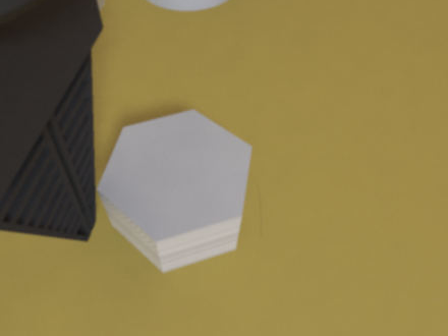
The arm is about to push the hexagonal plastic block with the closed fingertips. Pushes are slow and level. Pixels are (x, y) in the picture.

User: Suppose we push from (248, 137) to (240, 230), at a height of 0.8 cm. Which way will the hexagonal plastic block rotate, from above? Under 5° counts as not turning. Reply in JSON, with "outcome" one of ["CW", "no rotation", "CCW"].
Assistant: {"outcome": "CW"}

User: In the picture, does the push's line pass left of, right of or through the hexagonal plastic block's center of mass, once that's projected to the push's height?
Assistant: Right of it

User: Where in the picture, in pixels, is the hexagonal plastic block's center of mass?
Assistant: (178, 187)

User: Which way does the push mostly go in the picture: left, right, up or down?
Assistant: down
